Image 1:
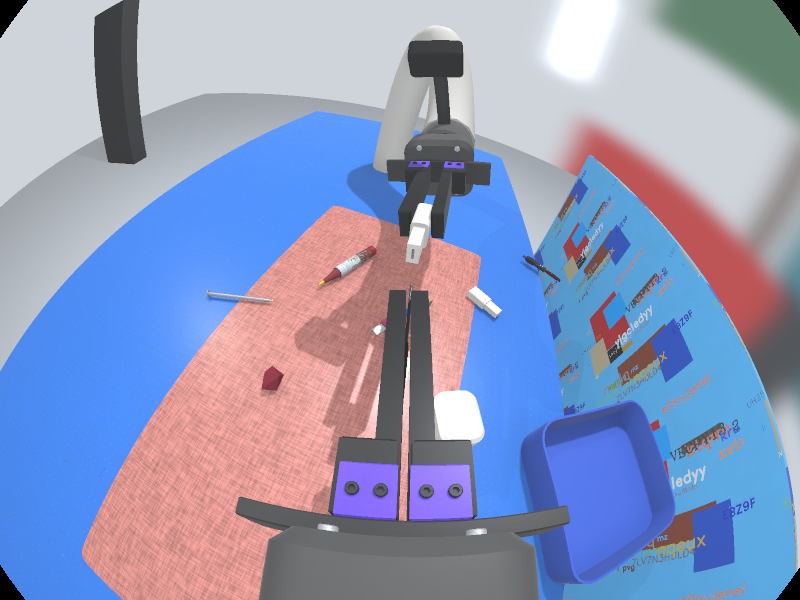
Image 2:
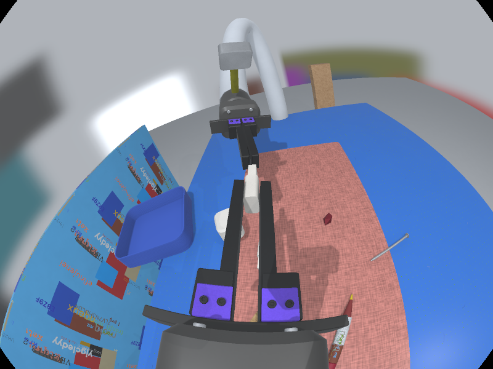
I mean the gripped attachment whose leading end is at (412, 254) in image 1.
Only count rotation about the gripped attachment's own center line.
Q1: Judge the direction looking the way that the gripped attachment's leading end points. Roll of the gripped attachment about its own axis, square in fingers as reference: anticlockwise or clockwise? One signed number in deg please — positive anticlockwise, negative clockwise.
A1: 8
